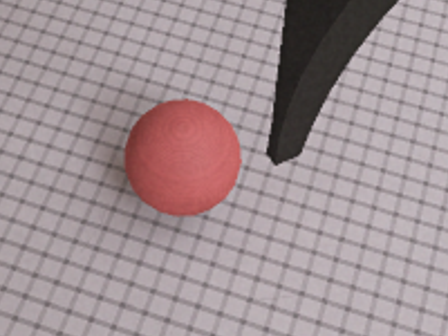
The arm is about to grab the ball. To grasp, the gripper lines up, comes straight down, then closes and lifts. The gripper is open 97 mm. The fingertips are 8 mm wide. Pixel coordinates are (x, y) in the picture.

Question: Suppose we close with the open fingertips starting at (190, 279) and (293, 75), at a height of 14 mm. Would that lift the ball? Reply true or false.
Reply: false
